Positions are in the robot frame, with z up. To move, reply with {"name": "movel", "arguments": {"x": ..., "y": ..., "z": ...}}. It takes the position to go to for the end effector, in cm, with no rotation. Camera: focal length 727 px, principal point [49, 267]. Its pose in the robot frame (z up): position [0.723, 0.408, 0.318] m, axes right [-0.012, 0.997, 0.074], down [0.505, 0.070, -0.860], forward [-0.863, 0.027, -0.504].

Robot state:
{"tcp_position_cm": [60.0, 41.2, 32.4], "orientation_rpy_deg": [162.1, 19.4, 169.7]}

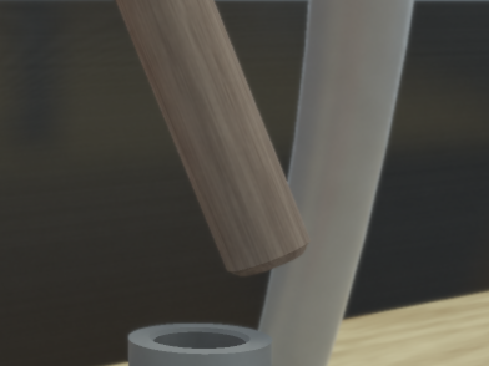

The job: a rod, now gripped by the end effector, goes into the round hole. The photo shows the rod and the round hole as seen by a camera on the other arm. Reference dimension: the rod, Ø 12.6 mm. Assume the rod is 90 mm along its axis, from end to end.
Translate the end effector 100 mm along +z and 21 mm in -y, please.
{"name": "movel", "arguments": {"x": 60.0, "y": 39.1, "z": 42.4}}
